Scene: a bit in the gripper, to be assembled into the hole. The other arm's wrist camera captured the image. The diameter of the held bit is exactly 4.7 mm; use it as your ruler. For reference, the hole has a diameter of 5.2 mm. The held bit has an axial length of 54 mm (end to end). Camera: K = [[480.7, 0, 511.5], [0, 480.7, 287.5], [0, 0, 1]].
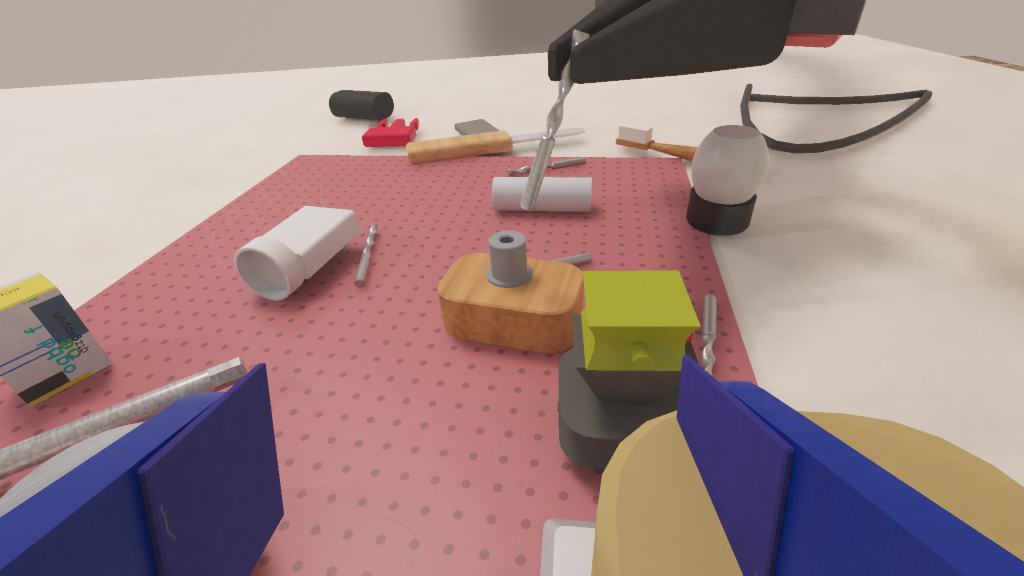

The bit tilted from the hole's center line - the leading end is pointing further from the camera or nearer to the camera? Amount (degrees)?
nearer, 4°
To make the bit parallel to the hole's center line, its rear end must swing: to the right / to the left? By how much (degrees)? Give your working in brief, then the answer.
Leading end at [526, 208]
50 mm back along its center line: [577, 47]
If it were straight, that would be at [519, 41]
The difference has a component of 58.4 px to the right
At about 3.61 px/mm, that's 58.4 / 3.61 = 16.2 mm
Its rear end leans asin(16.2 / 50) = 19° that way, so its leading end points to the left
So: left, 19°
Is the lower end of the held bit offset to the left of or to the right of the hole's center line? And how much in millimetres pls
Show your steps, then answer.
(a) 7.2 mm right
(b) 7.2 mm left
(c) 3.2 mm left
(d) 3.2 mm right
Leading end at [526, 208], hole at [507, 238]
Gap along the axis ≈ 15.3 mm
Pushed straight in, it lands at [527, 248]
Its miss has a component of 20.1 px to the right
Scale that way ≈ 2.8 px/mm
Offset = 20.1 / 2.8 = 7.2 mm
So: a
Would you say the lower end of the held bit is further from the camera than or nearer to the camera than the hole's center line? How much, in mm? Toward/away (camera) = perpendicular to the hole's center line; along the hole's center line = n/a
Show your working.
Leading end at [526, 208], hole at [507, 238]
Gap along the axis ≈ 15.3 mm
Pushed straight in, it lands at [527, 248]
Its miss has a component of 10.5 px nearer to the camera
Scale that way ≈ 1.41 px/mm
Offset = 10.5 / 1.41 = 7.4 mm
So: nearer, 7.4 mm
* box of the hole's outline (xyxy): [500, 235, 514, 242]
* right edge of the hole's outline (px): [514, 238]
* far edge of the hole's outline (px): [507, 235]
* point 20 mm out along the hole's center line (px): [503, 187]
